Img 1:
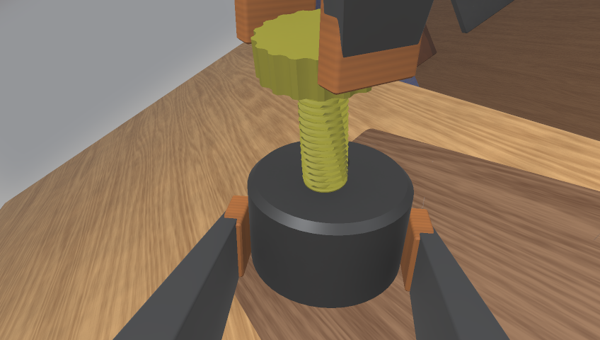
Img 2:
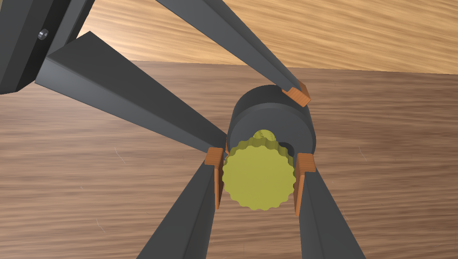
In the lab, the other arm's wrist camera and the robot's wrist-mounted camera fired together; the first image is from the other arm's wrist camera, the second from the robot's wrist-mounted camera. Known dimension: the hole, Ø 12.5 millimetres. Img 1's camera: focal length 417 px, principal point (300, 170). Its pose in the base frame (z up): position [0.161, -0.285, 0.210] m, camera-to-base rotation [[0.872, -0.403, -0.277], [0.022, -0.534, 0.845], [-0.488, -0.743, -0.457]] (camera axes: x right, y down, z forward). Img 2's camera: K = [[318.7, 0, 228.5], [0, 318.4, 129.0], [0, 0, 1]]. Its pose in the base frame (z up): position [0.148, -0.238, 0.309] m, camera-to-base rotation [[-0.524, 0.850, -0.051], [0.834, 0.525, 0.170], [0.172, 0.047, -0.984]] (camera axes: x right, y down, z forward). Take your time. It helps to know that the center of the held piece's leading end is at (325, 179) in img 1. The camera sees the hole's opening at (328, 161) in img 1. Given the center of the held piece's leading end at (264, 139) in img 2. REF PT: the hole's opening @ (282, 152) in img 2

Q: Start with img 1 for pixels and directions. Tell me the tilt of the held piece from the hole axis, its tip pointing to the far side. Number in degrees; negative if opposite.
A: 6
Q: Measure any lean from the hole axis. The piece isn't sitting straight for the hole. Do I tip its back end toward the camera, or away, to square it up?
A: Away
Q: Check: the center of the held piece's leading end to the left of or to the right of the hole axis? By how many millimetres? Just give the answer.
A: Left, 0.6 mm
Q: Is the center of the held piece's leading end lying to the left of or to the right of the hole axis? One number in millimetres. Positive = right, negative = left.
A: -0.6
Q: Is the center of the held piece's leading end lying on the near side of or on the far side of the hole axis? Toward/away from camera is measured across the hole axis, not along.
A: Near side
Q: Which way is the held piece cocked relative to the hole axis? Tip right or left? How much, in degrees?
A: Right, 4 degrees
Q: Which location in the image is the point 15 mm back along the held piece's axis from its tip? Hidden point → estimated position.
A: (323, 131)
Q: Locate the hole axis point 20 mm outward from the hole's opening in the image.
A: (332, 96)
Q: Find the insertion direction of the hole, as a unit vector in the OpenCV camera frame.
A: [-0.02, 0.85, 0.53]
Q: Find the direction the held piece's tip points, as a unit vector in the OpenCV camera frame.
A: [0.06, 0.78, 0.62]
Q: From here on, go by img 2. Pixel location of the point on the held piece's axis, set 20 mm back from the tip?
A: (261, 157)
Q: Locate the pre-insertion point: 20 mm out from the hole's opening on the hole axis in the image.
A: (283, 175)
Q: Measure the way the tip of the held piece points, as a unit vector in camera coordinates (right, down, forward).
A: [0.16, -0.36, 0.92]
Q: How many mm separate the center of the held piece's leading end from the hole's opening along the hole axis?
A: 1.9 mm
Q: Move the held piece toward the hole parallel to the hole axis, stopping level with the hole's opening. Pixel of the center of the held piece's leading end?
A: (264, 138)
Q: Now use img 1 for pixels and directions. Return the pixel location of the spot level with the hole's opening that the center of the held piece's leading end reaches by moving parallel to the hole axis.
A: (324, 185)
